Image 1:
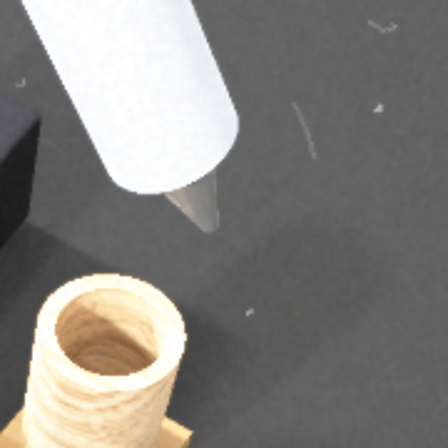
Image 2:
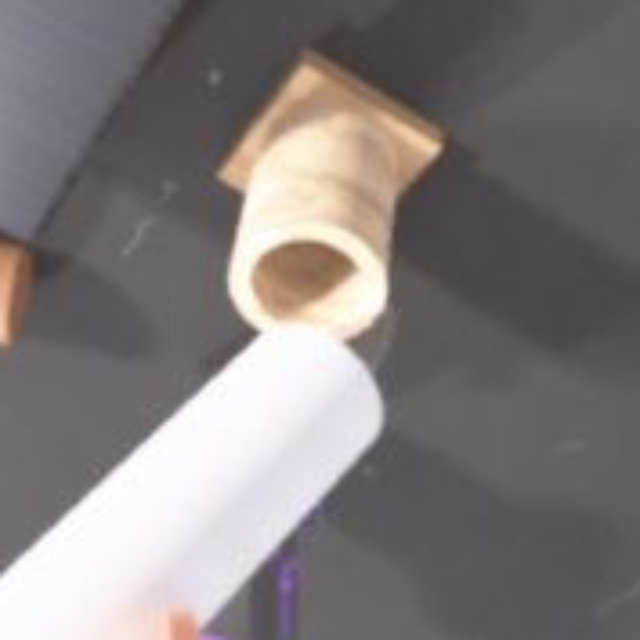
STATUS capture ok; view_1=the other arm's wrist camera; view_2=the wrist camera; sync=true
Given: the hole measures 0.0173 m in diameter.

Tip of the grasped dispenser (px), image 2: (390, 313)
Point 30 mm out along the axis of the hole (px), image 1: (138, 203)
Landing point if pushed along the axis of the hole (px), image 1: (191, 291)
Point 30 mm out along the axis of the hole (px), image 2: (283, 425)
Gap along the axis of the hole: 0.0156 m
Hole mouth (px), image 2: (306, 285)
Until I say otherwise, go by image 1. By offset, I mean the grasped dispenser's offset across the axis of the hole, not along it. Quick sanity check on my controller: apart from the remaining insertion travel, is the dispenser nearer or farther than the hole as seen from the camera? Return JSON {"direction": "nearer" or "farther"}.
{"direction": "farther"}
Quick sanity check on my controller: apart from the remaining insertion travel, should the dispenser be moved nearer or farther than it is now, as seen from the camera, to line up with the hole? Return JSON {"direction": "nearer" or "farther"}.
{"direction": "nearer"}
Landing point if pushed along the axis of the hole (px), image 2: (397, 244)
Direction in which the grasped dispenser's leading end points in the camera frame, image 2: [0.62, -0.50, 0.60]
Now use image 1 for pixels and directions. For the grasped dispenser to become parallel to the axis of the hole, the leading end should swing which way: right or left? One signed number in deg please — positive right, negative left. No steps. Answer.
-26
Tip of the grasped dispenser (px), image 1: (209, 226)
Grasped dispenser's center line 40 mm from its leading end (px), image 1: (122, 35)
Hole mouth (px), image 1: (110, 331)
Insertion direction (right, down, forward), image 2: [0.21, -0.63, 0.74]
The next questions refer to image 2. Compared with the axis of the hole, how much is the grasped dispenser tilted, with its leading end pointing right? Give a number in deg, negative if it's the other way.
+26
